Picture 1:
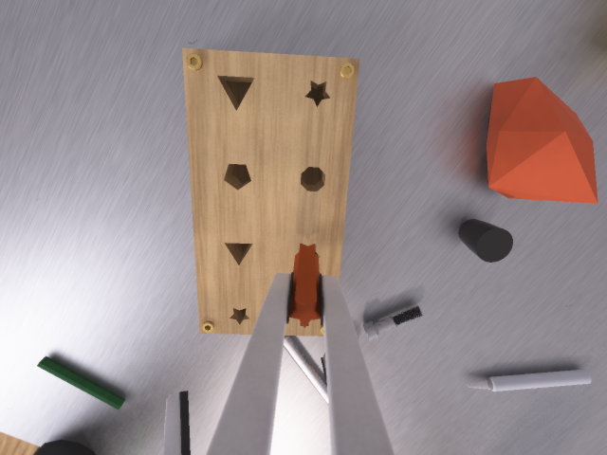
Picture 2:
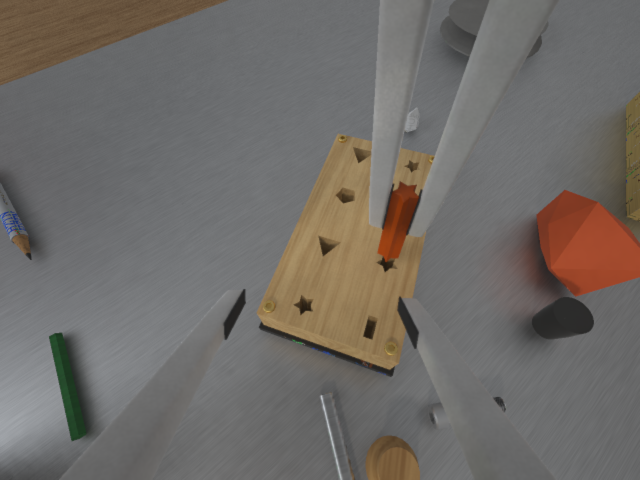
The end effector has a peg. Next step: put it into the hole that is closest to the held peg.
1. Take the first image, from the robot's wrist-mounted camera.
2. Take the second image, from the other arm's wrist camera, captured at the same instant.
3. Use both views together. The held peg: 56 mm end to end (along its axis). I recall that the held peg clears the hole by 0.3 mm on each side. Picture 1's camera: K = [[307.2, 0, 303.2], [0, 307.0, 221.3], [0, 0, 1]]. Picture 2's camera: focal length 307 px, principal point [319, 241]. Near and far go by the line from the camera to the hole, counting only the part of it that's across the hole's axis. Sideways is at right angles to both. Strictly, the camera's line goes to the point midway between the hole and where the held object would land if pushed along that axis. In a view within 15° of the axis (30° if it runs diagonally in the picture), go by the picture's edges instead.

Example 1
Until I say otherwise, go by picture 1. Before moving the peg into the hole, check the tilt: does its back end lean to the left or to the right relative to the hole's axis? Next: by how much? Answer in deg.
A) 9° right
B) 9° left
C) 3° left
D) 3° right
C
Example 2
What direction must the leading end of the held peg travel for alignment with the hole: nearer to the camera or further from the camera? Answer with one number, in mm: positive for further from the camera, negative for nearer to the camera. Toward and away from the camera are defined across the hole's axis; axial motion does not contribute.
+3.2
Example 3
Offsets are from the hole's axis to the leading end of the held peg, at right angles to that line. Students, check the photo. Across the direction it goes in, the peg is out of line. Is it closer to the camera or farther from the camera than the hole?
Closer
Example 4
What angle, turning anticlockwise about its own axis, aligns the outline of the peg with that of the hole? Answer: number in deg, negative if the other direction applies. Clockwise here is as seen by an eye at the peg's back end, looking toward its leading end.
0
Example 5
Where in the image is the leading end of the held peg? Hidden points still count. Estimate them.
[306, 252]
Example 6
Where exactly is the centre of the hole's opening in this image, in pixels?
[308, 253]
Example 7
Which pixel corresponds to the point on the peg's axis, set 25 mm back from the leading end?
[306, 273]
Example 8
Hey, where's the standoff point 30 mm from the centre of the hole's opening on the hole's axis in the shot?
[311, 279]
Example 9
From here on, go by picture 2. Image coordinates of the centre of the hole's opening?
[387, 262]
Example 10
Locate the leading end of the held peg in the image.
[388, 253]
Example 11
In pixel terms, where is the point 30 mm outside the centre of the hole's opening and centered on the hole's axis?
[398, 237]
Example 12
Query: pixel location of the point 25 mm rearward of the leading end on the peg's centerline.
[394, 230]
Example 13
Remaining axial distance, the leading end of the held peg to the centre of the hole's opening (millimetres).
5.6 mm
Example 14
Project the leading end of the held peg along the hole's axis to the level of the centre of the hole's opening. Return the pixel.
[386, 257]
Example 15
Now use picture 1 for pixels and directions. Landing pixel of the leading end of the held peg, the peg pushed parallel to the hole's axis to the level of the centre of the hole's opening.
[306, 248]
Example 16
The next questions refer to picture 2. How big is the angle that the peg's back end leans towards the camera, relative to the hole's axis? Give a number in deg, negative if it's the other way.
0
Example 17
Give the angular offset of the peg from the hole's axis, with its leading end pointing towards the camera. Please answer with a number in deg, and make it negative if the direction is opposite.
0
